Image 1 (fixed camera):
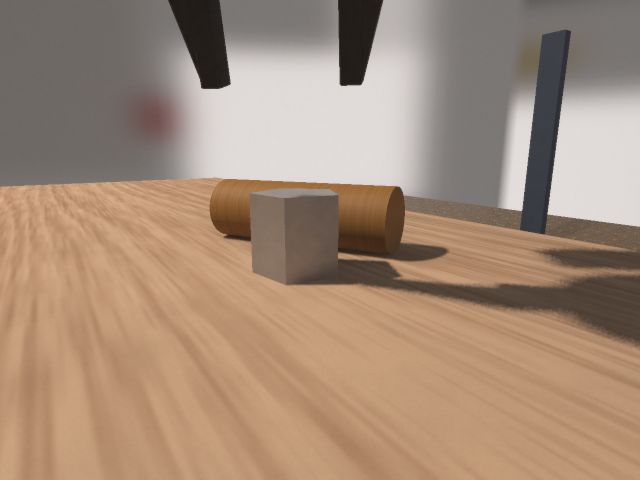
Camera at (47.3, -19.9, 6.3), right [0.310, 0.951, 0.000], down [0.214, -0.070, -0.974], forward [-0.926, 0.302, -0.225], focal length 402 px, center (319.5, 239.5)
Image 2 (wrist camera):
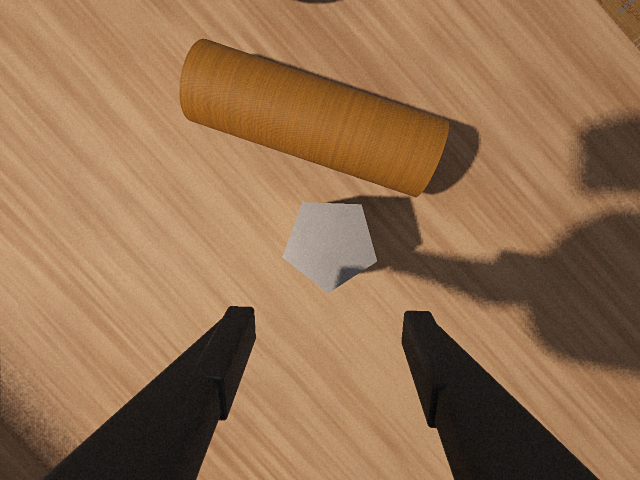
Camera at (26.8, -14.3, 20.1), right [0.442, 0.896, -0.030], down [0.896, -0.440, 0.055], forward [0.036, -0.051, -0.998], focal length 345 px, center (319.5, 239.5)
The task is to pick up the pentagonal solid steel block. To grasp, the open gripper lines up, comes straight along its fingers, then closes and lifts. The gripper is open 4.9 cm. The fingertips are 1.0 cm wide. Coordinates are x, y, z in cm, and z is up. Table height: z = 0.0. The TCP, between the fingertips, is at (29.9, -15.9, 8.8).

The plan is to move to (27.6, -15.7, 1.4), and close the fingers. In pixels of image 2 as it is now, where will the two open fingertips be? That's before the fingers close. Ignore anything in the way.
(268, 245) and (357, 247)

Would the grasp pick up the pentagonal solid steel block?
No
